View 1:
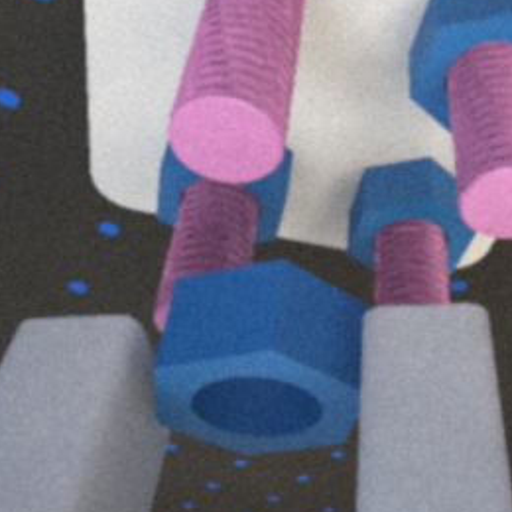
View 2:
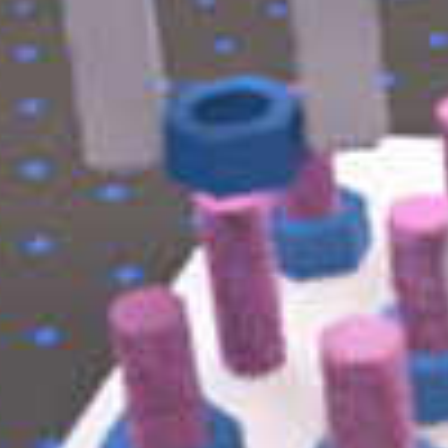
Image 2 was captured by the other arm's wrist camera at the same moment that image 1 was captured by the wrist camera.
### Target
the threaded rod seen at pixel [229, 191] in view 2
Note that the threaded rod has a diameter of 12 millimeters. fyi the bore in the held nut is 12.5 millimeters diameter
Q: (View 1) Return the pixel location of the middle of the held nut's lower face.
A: [269, 320]
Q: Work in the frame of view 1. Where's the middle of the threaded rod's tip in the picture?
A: [225, 144]
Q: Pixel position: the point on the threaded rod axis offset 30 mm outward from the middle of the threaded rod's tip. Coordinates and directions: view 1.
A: [165, 419]
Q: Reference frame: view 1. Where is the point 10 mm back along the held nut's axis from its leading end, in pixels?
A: [258, 407]
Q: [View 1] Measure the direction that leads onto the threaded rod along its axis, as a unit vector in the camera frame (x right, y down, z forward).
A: [0.00, -0.78, 0.63]
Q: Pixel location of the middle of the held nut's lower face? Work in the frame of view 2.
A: [239, 166]
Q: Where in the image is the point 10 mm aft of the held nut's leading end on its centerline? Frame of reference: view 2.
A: [231, 107]
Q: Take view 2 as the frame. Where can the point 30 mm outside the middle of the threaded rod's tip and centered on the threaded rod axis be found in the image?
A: [206, 23]
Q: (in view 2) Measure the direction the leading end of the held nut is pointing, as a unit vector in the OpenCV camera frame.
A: [0.17, 0.93, 0.33]
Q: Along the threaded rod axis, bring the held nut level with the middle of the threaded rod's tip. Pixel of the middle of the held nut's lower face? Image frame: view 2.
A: [249, 234]
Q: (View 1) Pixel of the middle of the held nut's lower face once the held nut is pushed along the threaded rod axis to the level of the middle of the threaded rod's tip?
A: [280, 234]
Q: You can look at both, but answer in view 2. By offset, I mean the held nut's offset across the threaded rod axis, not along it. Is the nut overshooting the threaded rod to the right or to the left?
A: right
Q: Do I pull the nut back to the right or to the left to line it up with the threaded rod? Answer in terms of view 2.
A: left
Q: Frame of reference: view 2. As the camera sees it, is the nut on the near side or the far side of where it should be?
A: the near side
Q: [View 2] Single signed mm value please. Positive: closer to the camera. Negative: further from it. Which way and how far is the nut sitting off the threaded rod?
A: 14
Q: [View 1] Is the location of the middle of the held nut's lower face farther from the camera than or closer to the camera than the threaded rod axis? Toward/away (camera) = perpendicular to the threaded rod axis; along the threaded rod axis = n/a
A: Farther
